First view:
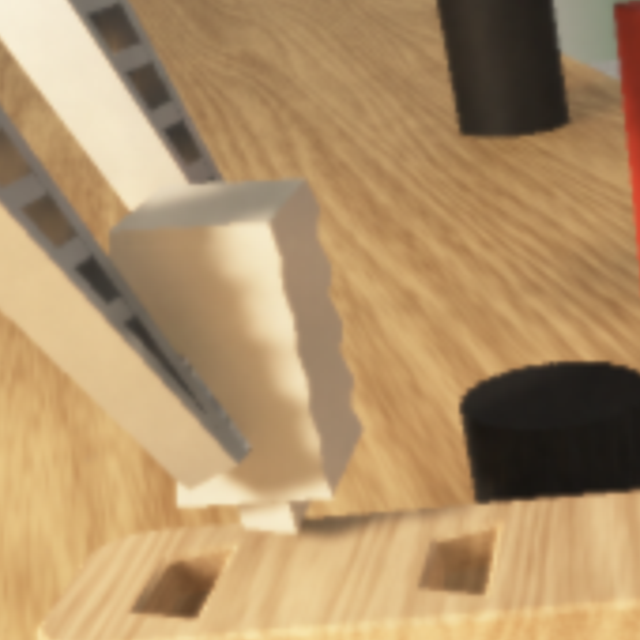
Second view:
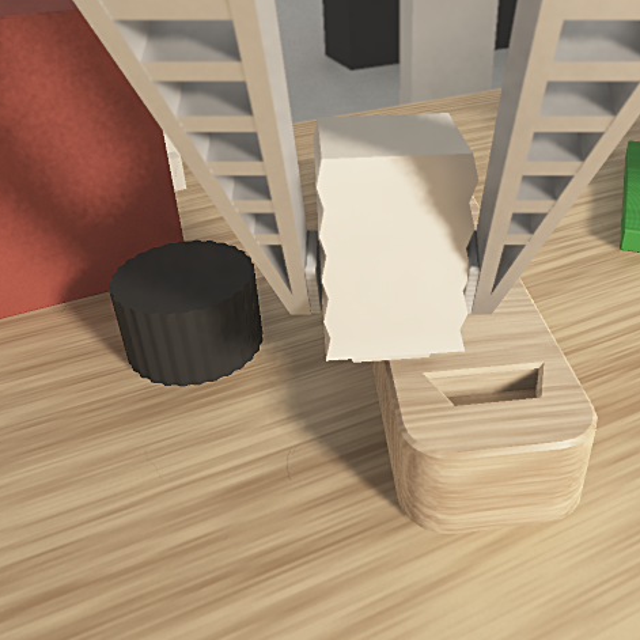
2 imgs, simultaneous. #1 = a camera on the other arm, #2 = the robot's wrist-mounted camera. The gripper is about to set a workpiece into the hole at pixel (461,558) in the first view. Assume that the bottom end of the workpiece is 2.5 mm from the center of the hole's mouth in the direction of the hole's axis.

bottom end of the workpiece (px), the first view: (284, 505)
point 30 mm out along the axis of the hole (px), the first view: (424, 358)
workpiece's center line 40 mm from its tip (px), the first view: (221, 242)
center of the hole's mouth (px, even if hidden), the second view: (447, 278)
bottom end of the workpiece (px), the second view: (388, 347)
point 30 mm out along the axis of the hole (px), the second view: (453, 163)
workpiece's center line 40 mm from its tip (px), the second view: (390, 164)
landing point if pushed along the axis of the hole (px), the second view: (388, 357)
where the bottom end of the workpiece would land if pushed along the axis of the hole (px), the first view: (287, 519)

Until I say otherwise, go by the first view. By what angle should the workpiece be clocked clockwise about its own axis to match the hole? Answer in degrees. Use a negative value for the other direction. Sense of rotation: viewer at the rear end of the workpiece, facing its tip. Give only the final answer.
-1

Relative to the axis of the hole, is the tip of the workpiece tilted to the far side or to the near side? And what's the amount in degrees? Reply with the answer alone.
far side, 1°

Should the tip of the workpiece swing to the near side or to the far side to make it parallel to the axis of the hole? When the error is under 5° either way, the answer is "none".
none

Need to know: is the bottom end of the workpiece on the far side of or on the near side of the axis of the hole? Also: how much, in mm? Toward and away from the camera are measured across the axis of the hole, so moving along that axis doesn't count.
far side, 25 mm

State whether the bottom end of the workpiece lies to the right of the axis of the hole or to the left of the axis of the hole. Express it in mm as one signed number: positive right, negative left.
-23

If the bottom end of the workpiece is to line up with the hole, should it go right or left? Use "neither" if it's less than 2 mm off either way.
right

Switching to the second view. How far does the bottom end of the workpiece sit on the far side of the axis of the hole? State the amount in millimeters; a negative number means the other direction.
-32

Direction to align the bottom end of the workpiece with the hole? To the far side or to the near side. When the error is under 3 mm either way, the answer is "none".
far side
